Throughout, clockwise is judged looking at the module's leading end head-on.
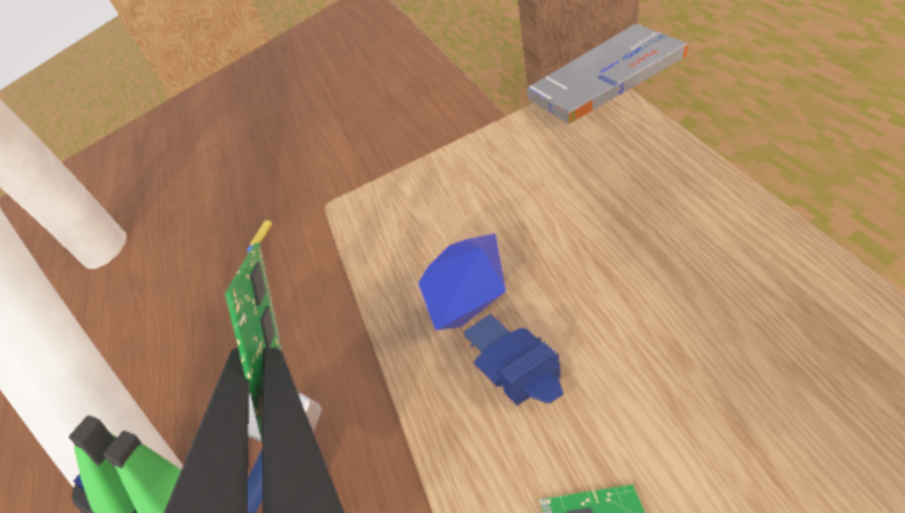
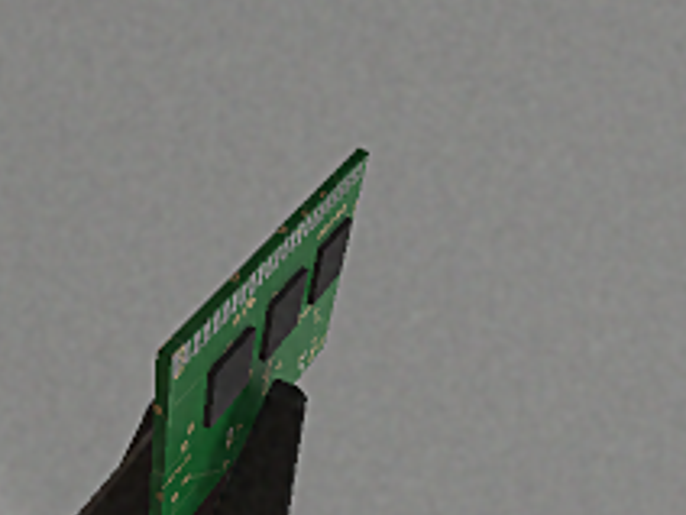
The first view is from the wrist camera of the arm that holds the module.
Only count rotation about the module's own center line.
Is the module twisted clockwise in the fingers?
Yes
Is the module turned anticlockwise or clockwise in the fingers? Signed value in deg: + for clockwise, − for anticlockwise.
12
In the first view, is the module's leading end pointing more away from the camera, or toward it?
Away
